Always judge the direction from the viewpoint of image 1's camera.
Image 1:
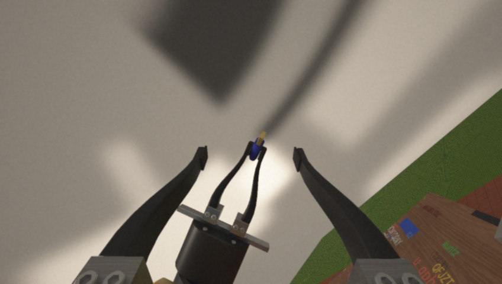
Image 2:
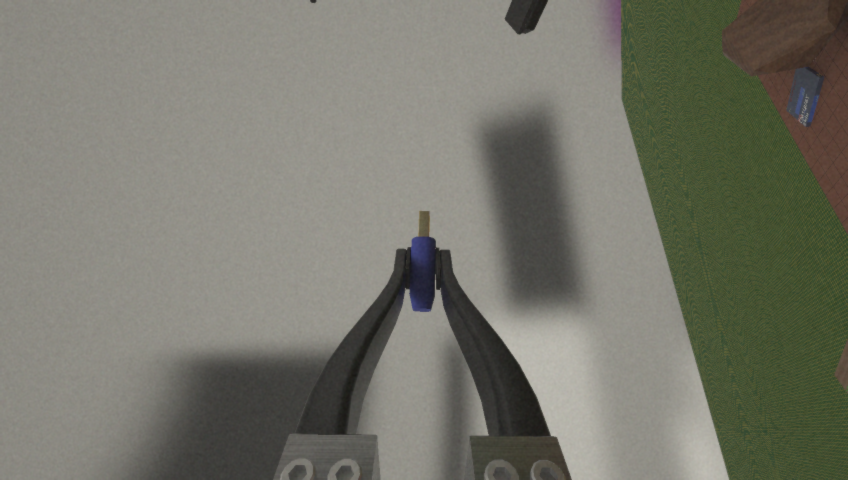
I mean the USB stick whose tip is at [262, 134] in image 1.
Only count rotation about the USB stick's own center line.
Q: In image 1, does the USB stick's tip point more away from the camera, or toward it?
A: toward

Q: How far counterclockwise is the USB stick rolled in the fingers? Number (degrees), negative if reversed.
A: -3

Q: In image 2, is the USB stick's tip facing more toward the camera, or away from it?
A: away
